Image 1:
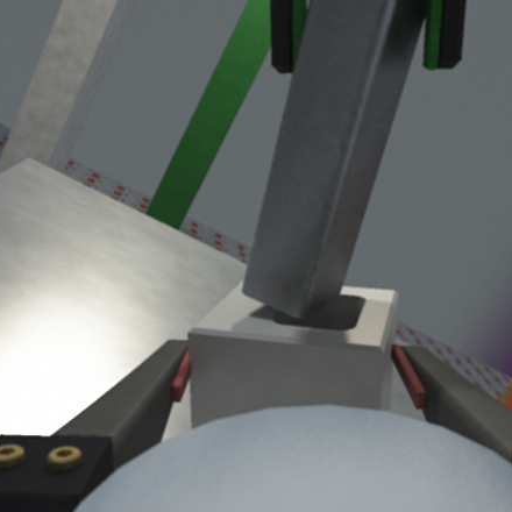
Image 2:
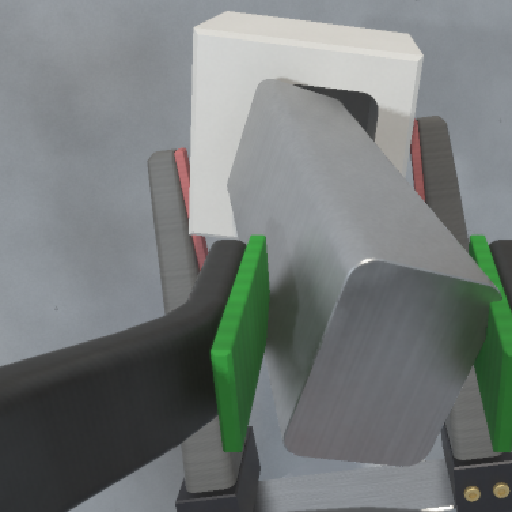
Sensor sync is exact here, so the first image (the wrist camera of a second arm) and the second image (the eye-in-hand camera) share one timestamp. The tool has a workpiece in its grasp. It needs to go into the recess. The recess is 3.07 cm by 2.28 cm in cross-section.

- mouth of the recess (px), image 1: (321, 309)
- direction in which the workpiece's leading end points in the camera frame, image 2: [-0.26, -0.44, 0.86]
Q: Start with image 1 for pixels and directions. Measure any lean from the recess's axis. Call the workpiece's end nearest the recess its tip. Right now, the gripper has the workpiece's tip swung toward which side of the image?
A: Left
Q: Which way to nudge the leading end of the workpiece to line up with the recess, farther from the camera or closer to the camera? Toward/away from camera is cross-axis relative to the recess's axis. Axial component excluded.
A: closer
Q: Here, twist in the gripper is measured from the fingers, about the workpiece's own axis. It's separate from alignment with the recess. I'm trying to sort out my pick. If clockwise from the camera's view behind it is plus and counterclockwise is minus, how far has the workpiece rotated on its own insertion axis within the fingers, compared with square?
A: 21.2°
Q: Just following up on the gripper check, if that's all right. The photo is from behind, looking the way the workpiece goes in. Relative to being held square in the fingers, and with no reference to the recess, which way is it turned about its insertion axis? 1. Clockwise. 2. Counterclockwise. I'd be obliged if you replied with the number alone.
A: 1
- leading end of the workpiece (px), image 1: (292, 293)
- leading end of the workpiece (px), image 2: (285, 148)
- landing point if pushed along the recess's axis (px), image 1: (292, 305)
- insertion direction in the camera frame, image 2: [-0.02, -0.39, 0.92]
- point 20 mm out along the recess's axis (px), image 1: (323, 240)
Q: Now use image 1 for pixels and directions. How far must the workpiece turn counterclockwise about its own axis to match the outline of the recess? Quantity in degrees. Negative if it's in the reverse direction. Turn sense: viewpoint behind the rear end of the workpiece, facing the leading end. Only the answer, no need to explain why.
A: +13.7
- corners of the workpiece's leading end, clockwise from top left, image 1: (236, 292), (284, 269), (343, 294), (301, 321)
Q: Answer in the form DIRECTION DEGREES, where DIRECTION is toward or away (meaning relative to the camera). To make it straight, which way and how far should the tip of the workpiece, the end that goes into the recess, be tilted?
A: toward 5.1
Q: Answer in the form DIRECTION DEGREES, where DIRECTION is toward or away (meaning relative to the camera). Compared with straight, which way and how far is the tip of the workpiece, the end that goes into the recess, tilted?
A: away 5.1
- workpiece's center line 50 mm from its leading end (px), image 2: (331, 246)
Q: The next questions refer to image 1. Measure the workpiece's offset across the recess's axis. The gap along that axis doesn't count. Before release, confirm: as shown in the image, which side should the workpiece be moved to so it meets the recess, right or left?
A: Right
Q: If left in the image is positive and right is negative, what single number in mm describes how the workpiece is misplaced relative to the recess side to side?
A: +8 mm
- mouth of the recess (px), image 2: (324, 154)
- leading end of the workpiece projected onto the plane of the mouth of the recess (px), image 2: (286, 144)
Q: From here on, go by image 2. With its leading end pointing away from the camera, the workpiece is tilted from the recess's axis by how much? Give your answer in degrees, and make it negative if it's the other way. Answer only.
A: -0.3
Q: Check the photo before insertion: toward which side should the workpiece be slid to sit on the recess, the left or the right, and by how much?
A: The right, 9 mm
